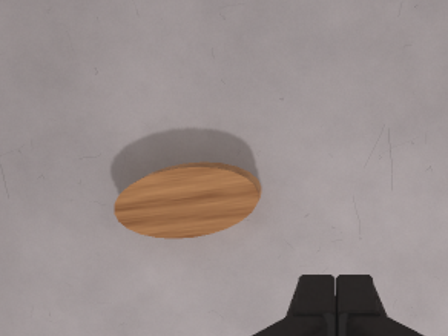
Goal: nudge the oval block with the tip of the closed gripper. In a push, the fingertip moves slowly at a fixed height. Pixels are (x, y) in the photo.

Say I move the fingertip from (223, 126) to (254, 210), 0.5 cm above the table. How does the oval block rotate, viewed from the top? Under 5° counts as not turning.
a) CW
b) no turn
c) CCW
a
